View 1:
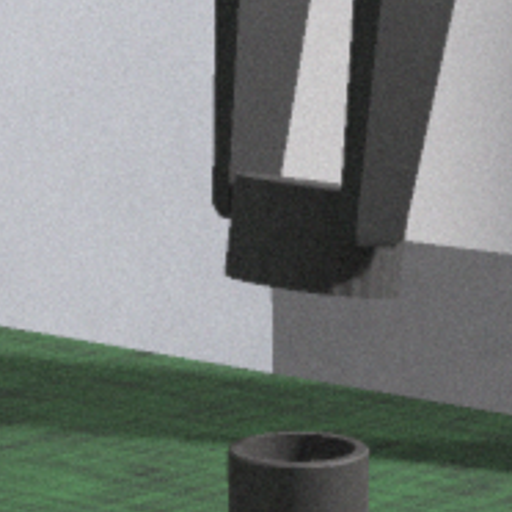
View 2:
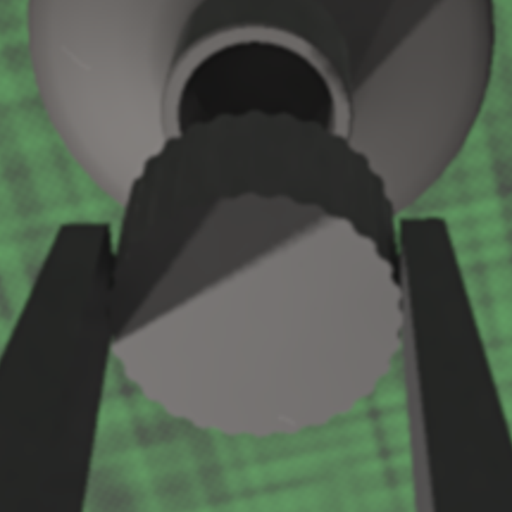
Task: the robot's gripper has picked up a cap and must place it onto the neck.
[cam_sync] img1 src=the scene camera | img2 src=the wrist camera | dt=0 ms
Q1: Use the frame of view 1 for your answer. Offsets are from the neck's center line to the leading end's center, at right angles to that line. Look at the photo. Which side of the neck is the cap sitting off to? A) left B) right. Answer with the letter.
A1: B
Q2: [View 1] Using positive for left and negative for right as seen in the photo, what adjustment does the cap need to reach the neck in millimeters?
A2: +2.1 mm
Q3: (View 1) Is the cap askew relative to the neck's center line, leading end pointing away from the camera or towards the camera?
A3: Towards
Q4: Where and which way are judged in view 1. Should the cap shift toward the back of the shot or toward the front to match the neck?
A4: Toward the front
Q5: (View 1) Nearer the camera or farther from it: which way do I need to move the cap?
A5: Nearer the camera.
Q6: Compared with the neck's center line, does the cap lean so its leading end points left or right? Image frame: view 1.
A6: Left
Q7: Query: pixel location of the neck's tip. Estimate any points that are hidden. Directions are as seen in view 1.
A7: (298, 447)
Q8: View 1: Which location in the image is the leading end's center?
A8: (311, 285)
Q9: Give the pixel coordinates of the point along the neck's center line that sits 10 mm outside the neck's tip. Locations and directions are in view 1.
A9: (298, 384)
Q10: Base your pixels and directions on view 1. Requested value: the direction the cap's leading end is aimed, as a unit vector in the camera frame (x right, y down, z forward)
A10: [-0.13, 0.97, 0.19]
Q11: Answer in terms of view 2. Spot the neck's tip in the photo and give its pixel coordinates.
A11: (257, 117)
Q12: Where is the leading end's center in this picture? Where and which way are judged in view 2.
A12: (260, 232)
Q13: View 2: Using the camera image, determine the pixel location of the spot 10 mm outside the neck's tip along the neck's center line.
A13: (254, 148)
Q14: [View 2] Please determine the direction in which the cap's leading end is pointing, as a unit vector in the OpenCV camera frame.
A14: [-0.05, -0.56, 0.83]
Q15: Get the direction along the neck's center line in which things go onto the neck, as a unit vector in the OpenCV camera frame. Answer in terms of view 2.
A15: [-0.06, -0.43, 0.90]
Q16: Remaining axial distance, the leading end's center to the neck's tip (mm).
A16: 24.8 mm
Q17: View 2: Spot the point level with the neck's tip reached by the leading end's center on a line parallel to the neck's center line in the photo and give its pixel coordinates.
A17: (266, 146)
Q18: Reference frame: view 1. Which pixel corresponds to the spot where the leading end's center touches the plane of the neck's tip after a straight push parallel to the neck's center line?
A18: (311, 443)
